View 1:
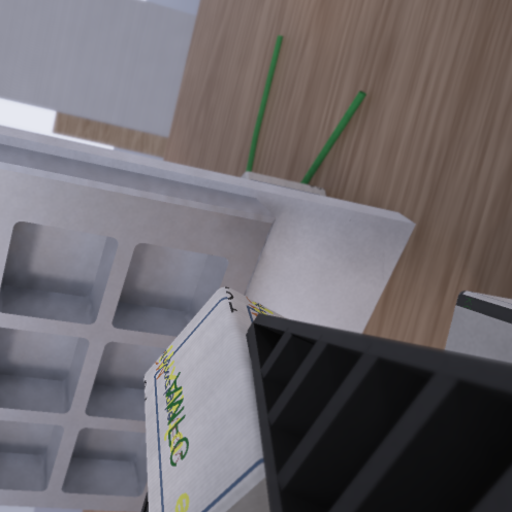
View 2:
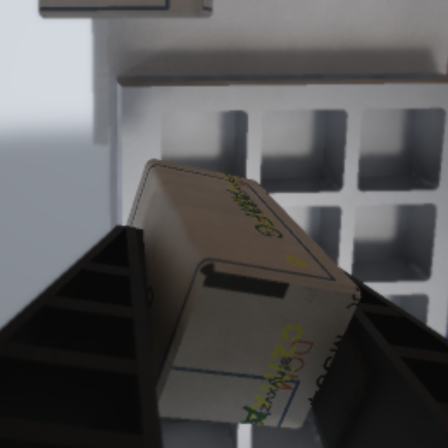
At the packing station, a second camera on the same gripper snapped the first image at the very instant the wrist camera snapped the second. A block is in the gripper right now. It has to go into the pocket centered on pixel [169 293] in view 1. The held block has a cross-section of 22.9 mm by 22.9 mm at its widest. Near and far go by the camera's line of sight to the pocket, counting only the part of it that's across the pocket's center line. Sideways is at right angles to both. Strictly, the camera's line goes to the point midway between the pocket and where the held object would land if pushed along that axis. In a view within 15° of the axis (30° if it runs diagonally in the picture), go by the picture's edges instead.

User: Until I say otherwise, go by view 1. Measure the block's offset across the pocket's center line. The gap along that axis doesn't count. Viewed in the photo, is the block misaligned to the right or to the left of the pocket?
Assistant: Right

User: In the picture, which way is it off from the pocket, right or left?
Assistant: right

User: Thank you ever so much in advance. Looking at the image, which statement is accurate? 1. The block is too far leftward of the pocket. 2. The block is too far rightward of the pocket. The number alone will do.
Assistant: 2

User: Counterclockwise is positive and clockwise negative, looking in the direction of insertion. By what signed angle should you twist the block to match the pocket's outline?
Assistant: +16°

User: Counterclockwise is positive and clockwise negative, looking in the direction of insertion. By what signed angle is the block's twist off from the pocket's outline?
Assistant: -16°

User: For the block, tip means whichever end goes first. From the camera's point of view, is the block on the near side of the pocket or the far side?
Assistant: The near side.

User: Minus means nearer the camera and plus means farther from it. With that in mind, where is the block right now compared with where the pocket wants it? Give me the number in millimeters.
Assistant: -10.3 mm

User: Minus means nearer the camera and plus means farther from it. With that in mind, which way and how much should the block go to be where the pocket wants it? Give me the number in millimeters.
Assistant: +10.3 mm

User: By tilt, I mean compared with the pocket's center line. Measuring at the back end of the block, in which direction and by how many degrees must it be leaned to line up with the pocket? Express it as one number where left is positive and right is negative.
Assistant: -10°

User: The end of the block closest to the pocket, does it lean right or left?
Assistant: It leans right.

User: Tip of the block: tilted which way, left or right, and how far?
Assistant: 10° to the right

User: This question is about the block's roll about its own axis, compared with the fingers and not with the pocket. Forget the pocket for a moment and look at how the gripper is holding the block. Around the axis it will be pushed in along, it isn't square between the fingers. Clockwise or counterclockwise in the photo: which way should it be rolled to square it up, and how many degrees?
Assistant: counterclockwise, 6 degrees

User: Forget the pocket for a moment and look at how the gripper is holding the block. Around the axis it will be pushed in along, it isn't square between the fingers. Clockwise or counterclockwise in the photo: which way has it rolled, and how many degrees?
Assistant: clockwise, 6 degrees
